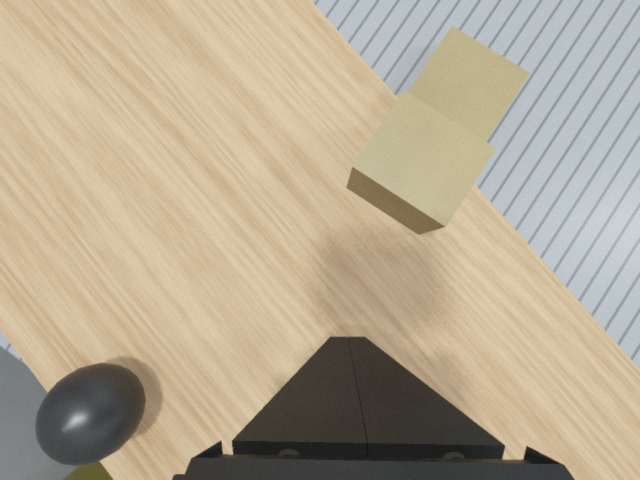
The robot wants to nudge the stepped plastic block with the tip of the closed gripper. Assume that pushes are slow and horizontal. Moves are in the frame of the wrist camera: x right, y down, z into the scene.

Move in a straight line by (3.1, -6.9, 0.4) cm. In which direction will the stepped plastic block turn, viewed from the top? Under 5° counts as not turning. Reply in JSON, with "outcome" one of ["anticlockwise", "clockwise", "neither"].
{"outcome": "neither"}

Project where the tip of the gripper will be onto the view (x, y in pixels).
(417, 182)

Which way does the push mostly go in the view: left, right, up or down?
up

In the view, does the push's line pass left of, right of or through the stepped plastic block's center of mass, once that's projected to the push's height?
Through it
